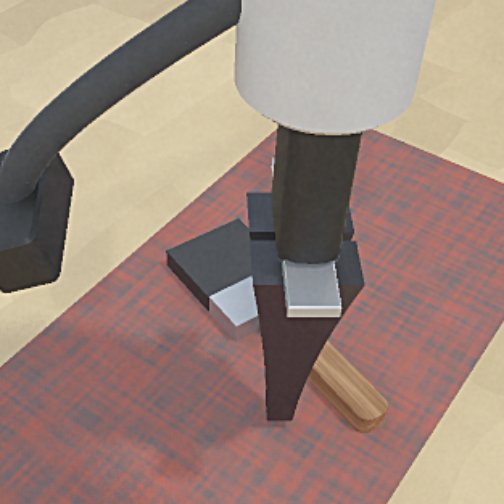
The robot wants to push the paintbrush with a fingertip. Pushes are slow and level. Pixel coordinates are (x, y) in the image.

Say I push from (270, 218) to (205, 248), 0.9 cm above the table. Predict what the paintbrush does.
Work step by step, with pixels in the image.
In the image, it goes mostly left.
The center of mass is at (265, 305).
The push's line passes above the center of mass.
Pushing left, above the center of mass, turns it counterclockwise.
Answer: It slides, and turns counterclockwise by about 20° (seen from above).
